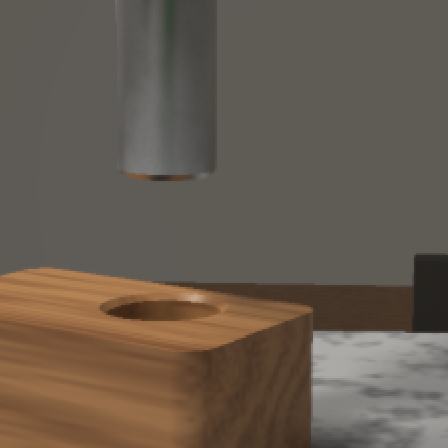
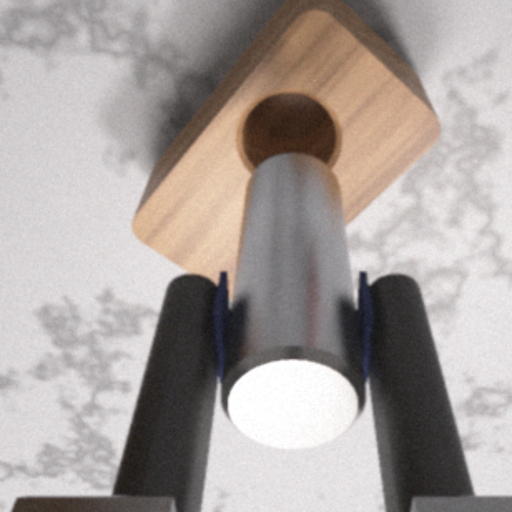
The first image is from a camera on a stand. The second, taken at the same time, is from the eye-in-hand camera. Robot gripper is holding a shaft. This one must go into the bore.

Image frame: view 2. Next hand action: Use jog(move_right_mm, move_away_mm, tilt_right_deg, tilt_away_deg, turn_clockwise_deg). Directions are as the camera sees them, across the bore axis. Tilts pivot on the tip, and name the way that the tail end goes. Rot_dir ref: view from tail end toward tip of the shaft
jog(-1.5, 0.7, 0, 0, 0)
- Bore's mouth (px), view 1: [164, 306]
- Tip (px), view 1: [166, 174]
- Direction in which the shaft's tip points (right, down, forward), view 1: [-0.02, 0.99, 0.14]
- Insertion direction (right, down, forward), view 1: [-0.02, 0.99, 0.14]
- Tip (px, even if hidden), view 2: [293, 194]
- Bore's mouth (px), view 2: [289, 141]
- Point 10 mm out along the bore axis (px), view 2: [288, 153]
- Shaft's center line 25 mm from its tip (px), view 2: [293, 238]
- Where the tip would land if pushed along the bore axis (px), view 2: [293, 139]
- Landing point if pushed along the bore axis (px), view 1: [167, 307]
